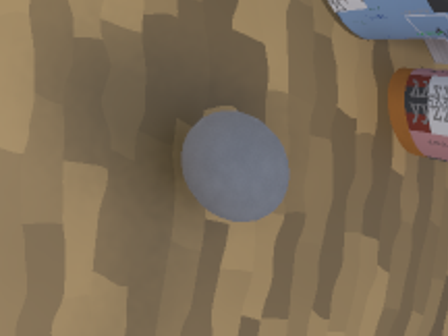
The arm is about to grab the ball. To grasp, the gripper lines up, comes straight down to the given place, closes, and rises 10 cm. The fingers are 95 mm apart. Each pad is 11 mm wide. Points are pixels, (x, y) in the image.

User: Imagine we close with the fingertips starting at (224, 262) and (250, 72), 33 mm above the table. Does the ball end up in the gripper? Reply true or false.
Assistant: true
